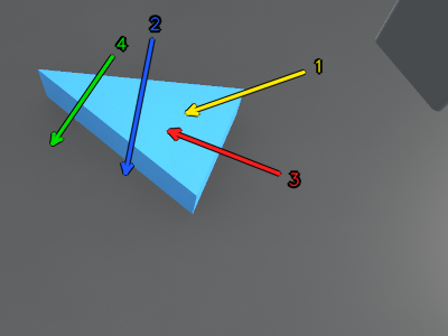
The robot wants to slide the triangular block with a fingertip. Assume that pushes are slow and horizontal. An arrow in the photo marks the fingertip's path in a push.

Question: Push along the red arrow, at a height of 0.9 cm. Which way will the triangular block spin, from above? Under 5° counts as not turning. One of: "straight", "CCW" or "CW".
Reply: straight
